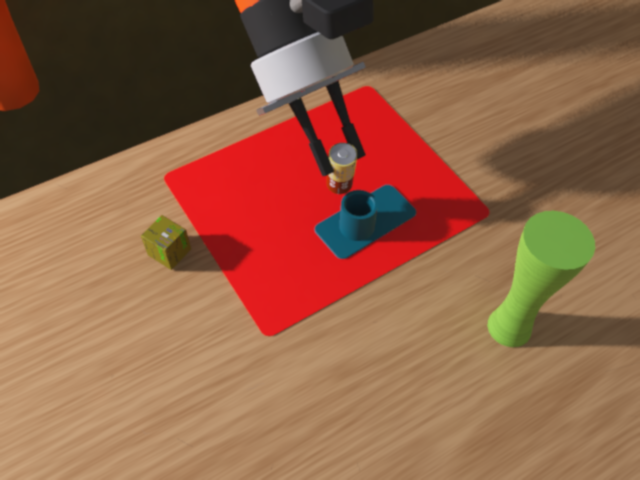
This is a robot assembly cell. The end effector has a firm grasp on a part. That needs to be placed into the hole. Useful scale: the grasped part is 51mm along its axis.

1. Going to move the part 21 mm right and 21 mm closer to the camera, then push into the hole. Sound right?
No. Swing the part's top 7° farther from the camera, pivoting on its bottom. Then make that move, and guide it straight in.

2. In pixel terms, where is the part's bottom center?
[339, 183]

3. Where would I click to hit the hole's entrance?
[359, 204]

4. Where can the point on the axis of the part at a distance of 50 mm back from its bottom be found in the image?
[343, 154]

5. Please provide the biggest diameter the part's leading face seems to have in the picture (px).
27 px

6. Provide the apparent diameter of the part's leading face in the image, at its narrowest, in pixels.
23 px

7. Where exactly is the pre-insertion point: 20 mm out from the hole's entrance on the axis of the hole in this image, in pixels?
[360, 191]

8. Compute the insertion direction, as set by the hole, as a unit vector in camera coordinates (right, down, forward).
[-0.02, 0.56, 0.83]

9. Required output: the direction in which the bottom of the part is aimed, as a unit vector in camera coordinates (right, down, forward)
[-0.04, 0.45, 0.89]

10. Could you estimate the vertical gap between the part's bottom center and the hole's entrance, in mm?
4 mm

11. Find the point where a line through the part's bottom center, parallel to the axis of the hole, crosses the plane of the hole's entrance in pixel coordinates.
[339, 185]

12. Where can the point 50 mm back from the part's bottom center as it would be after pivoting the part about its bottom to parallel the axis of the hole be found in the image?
[341, 148]
